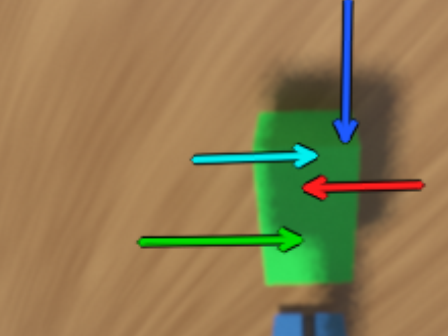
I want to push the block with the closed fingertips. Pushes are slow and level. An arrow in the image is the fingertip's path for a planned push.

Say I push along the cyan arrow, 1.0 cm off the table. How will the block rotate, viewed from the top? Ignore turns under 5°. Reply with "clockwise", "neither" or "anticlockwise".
clockwise
